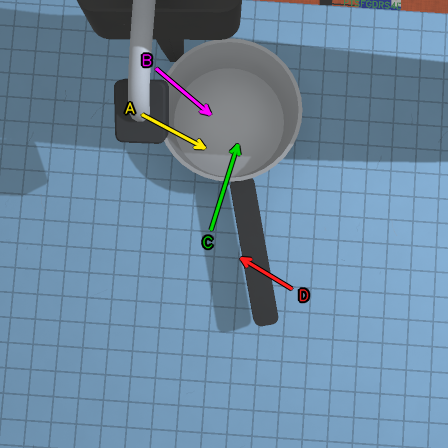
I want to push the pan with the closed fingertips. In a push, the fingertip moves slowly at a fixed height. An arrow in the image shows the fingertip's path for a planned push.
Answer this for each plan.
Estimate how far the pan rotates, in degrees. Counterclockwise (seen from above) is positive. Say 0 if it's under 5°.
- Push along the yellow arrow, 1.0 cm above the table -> 16
